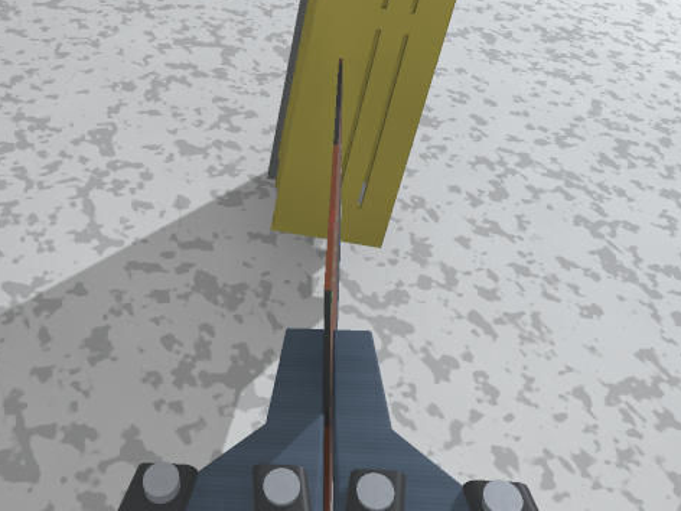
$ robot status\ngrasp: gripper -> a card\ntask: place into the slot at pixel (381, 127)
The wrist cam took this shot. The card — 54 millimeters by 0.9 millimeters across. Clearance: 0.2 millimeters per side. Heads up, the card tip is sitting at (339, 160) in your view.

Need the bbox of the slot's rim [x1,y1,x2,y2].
[357, 37, 408, 205]
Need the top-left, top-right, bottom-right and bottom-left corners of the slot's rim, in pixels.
(402, 37), (408, 38), (362, 205), (357, 205)
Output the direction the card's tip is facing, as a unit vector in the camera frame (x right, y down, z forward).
[0.12, -0.37, 0.92]
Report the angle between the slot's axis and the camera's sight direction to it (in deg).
34 degrees
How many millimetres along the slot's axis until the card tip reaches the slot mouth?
9.8 mm
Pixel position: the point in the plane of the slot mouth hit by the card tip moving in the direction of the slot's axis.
(339, 137)
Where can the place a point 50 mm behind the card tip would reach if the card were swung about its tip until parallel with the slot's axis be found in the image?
(342, 317)
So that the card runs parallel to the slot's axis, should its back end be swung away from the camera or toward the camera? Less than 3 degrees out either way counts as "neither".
Away
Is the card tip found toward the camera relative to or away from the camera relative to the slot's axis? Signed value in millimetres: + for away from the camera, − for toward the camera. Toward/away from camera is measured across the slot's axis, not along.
+2.6
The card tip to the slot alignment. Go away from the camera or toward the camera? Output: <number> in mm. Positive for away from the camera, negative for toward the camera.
-2.6
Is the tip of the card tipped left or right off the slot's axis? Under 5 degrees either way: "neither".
neither
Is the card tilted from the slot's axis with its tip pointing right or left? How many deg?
Right, 1 degree
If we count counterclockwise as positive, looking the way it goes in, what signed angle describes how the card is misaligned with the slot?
11°
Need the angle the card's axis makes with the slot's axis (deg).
9 degrees
